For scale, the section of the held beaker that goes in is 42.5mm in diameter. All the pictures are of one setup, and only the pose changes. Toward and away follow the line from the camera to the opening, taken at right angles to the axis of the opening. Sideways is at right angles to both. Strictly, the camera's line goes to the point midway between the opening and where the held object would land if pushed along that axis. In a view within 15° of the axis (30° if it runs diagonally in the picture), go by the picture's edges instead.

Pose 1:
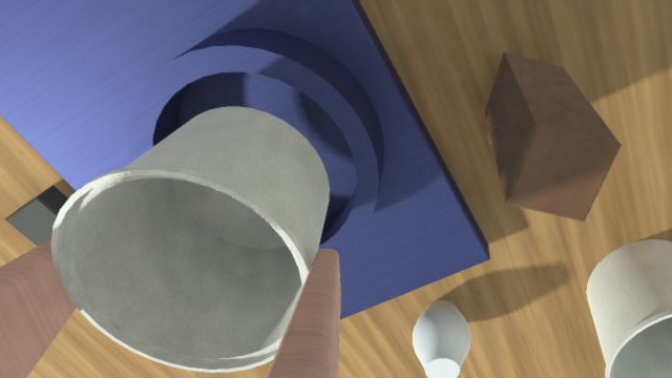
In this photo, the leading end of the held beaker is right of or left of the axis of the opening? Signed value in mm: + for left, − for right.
0.0
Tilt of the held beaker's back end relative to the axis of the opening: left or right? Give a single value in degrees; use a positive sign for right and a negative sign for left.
0
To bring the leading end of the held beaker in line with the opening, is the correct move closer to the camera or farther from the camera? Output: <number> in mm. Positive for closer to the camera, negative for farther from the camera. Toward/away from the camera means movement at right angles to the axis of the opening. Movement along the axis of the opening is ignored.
0.0
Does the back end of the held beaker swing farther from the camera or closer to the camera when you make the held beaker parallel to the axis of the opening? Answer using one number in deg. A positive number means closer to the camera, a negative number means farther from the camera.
0
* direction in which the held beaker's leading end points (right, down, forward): [0.00, -0.58, 0.82]

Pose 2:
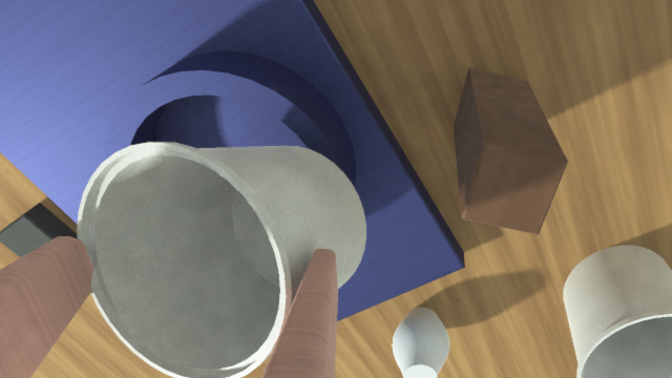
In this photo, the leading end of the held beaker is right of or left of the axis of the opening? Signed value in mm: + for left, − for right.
-19.9
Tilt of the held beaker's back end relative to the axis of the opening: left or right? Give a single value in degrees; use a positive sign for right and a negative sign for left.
-24
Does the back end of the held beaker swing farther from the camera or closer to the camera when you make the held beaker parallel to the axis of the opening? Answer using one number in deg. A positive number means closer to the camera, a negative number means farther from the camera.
-5
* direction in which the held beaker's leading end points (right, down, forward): [0.30, -0.28, 0.91]

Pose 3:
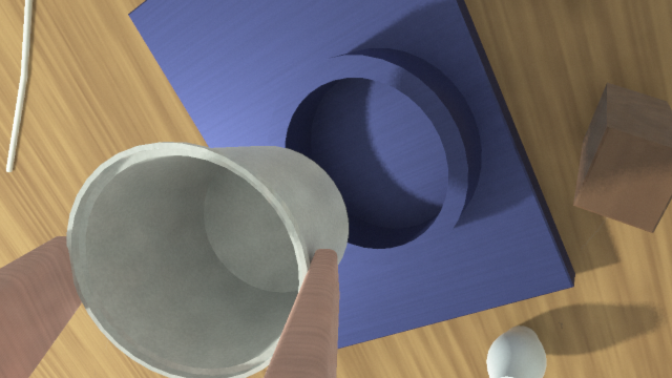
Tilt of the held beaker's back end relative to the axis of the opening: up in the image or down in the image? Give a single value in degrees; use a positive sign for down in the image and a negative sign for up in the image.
-3
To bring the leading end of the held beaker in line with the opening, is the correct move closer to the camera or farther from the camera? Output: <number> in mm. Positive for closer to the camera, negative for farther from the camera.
15.4
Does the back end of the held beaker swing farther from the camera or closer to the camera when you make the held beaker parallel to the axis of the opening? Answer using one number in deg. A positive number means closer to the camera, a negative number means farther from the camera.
-15
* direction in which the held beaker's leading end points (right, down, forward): [0.11, -0.29, 0.95]

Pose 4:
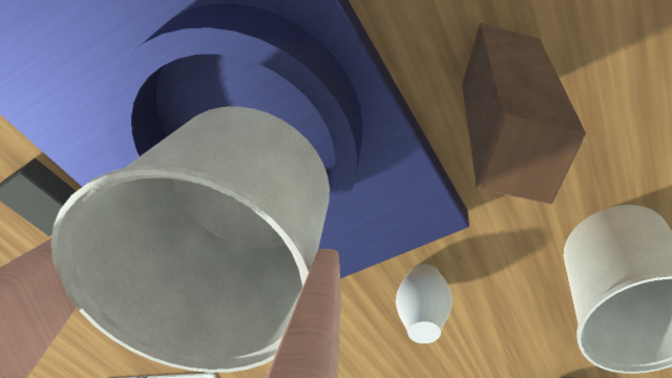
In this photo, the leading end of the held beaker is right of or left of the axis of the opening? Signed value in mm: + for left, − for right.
-6.7
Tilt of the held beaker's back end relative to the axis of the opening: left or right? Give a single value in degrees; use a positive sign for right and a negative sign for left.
-4
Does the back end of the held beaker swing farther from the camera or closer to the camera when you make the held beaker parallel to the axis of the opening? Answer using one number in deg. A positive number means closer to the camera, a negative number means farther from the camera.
-5
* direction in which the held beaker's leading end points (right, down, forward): [0.00, -0.58, 0.82]

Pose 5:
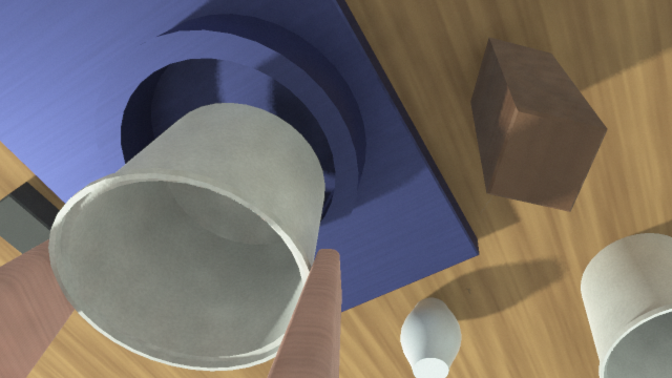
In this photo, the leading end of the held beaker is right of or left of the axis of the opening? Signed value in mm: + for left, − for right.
-4.9
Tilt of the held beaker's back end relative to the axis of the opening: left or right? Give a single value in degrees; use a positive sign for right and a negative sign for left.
2
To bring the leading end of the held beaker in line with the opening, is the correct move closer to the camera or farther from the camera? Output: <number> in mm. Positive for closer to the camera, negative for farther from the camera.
0.0
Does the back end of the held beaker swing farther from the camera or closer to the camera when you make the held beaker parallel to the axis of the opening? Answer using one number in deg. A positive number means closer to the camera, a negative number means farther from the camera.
0
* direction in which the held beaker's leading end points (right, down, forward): [-0.02, -0.60, 0.80]

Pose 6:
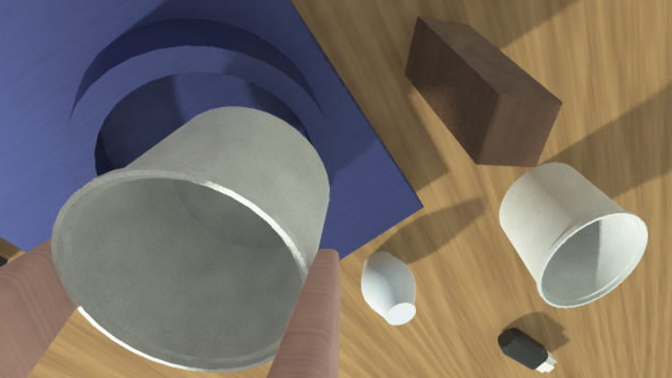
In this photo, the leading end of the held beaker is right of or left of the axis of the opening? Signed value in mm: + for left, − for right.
-8.8
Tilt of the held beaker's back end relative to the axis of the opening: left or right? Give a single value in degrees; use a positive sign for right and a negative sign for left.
-21
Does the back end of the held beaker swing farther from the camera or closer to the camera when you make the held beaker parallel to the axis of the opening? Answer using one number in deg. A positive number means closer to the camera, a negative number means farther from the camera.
-6
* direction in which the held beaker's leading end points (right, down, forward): [0.00, -0.58, 0.82]

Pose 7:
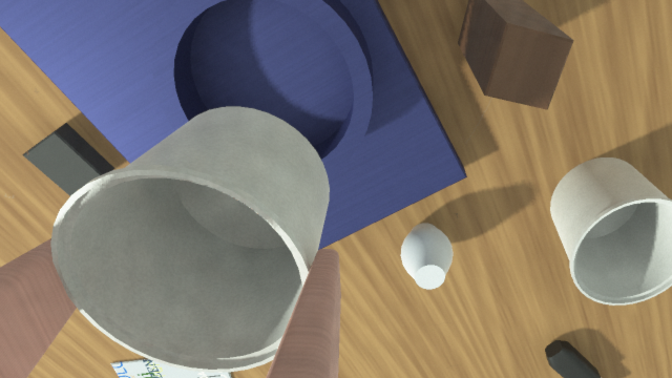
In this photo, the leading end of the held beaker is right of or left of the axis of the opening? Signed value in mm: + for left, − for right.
-6.9
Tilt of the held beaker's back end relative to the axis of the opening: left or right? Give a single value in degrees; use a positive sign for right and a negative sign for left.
-5
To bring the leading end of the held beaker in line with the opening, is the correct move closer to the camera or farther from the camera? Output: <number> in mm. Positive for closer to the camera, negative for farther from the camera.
9.0
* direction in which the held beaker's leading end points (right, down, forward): [0.00, -0.58, 0.82]

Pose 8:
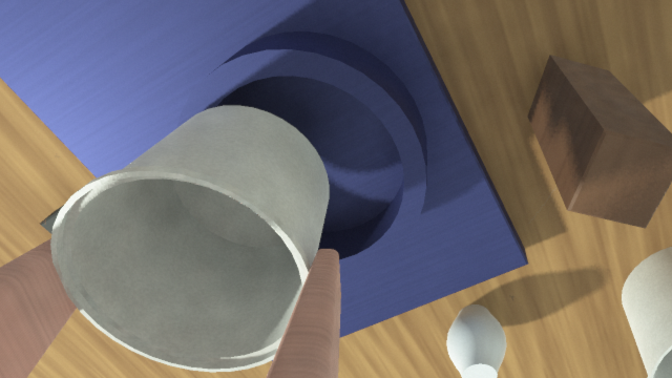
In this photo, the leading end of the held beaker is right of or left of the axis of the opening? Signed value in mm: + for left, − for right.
11.5
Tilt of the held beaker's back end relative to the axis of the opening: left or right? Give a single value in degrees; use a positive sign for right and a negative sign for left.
0
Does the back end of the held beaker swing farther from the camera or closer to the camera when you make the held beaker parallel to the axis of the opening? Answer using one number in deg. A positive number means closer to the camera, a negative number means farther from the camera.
0
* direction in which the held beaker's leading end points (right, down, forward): [0.00, -0.58, 0.81]
